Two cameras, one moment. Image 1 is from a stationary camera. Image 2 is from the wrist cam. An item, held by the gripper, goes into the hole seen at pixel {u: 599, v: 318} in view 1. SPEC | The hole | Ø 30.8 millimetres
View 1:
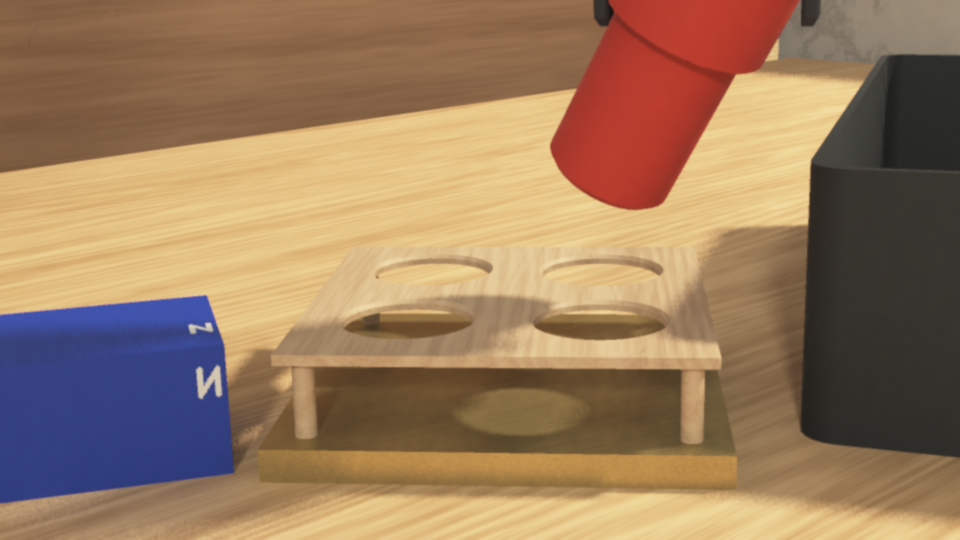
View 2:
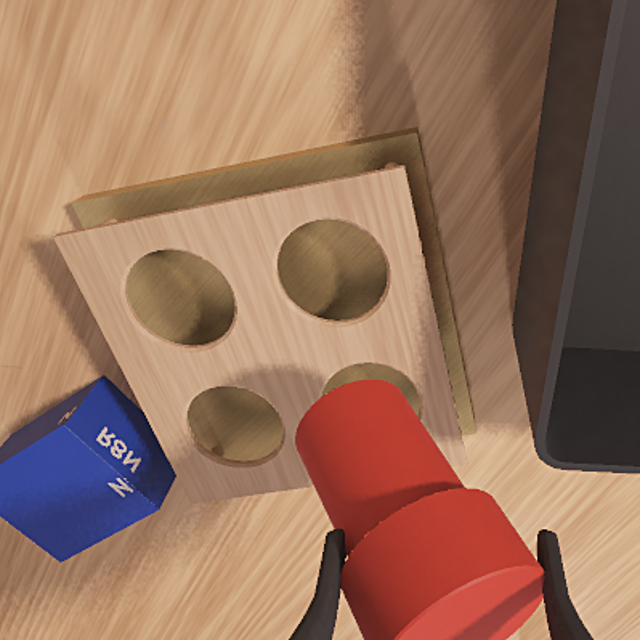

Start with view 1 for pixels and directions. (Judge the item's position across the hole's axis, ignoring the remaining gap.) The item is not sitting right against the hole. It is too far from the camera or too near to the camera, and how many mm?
Too far from the camera, by 16.8 mm.

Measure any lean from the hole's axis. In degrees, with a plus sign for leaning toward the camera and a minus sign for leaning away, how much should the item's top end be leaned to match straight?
-19°

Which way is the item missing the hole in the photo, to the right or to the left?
It's missing it to the right.

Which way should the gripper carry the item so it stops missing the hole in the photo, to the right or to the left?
It should carry it to the left.

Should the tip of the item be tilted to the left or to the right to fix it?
The tip should be tilted to the right.
